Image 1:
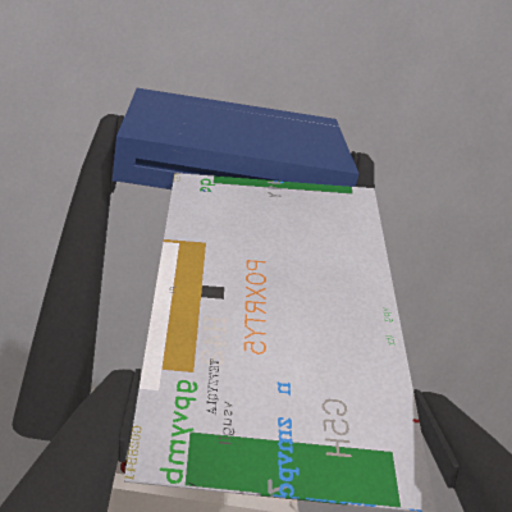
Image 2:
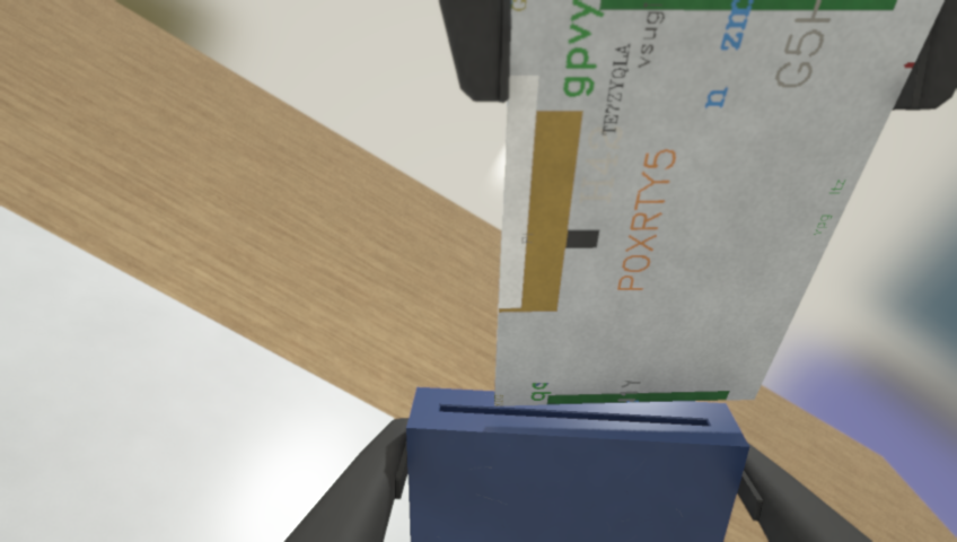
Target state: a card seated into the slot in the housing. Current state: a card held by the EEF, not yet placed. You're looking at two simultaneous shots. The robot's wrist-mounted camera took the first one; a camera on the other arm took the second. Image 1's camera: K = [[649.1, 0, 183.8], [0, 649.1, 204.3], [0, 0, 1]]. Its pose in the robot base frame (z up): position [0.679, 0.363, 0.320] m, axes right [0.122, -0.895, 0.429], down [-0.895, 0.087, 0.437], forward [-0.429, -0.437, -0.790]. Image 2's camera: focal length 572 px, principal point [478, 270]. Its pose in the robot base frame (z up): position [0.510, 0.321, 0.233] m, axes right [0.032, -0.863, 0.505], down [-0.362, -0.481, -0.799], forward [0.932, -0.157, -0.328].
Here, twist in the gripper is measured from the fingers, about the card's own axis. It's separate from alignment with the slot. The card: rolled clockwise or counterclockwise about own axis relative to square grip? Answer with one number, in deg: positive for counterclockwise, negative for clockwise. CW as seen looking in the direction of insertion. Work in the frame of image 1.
0

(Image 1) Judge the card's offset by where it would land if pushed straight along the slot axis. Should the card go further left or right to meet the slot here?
left

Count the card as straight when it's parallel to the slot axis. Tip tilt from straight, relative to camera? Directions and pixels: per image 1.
14° toward the camera.

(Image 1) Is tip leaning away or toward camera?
toward

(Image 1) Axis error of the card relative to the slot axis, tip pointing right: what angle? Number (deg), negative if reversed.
3

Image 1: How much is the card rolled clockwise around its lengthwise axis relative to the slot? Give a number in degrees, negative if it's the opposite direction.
-6

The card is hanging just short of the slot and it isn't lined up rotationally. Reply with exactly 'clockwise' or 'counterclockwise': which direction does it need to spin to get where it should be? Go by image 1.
clockwise
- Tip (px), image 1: [273, 181]
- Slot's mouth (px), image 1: [233, 177]
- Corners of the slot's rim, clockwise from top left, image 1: [136, 159], [331, 189], [329, 195], [136, 165]
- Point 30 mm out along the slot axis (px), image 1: [234, 232]
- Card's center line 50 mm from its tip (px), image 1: [275, 330]
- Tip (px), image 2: [624, 401]
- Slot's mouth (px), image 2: [572, 414]
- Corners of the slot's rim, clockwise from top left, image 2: [441, 404], [705, 419], [708, 425], [440, 410]
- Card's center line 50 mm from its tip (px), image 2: [680, 189]
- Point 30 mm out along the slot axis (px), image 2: [587, 283]
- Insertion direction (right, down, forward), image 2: [-0.02, 0.91, 0.41]
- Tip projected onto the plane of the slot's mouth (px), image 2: [623, 412]
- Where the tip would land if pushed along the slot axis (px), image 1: [272, 177]

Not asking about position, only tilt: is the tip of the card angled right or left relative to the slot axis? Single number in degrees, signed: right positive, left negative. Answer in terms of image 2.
-3

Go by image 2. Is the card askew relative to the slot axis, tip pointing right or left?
Left
